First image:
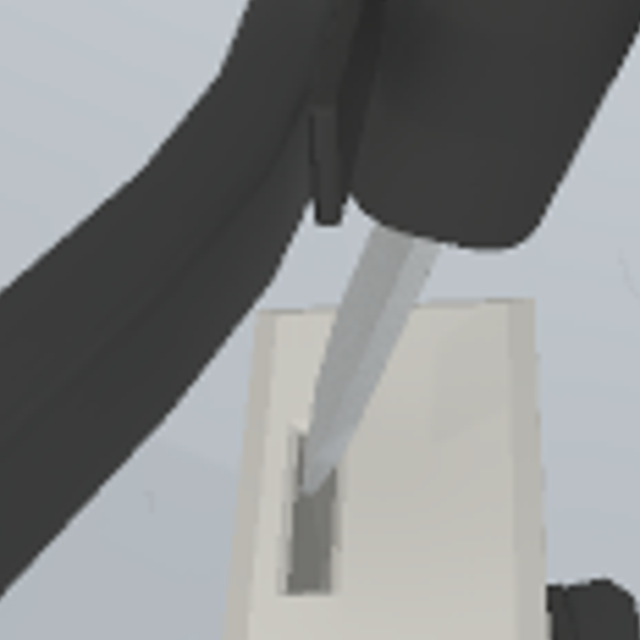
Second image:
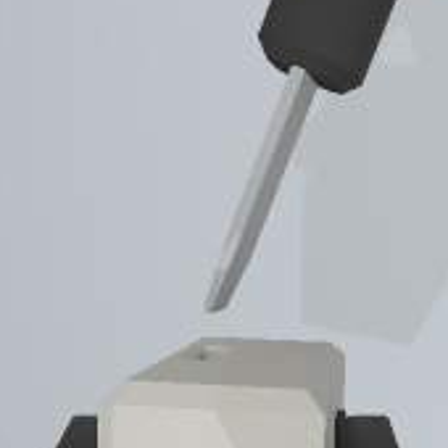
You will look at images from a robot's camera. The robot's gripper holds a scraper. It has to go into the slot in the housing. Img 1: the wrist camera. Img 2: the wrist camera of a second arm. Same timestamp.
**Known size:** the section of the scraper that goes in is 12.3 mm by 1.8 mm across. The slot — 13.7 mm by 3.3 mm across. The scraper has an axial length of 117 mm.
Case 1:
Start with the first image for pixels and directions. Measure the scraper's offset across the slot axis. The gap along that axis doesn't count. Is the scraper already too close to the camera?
No
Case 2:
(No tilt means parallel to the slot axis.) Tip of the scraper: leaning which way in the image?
Left
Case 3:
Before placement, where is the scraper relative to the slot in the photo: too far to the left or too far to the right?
It's too far to the right.
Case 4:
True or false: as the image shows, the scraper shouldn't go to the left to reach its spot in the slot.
False
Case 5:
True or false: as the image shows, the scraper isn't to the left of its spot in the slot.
True
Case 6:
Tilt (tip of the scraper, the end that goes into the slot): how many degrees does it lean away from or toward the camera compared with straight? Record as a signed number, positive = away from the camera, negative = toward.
5°
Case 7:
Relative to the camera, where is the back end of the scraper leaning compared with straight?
Toward the camera
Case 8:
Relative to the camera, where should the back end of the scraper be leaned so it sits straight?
Away from the camera
